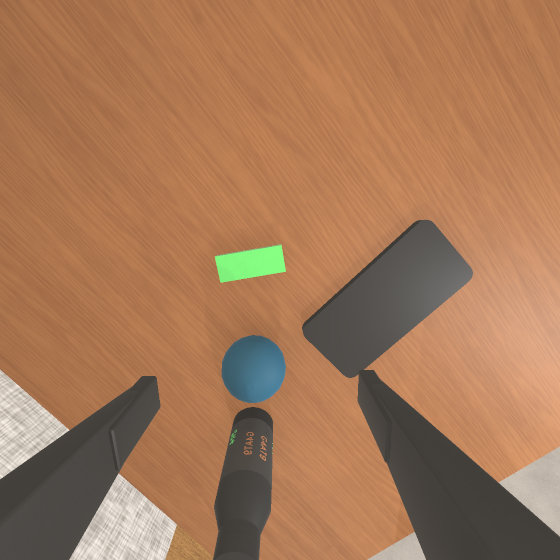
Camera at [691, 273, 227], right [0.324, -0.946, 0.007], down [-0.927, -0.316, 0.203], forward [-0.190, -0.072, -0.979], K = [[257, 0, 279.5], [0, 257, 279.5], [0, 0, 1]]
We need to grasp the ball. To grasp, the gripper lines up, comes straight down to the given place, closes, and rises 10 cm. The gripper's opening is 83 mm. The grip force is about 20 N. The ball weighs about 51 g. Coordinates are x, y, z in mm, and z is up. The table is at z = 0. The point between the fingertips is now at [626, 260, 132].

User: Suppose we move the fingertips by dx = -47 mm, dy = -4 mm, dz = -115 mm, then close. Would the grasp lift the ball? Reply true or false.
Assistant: true

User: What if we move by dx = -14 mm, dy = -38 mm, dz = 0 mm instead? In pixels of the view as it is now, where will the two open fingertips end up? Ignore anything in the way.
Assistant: [237, 444] and [426, 439]
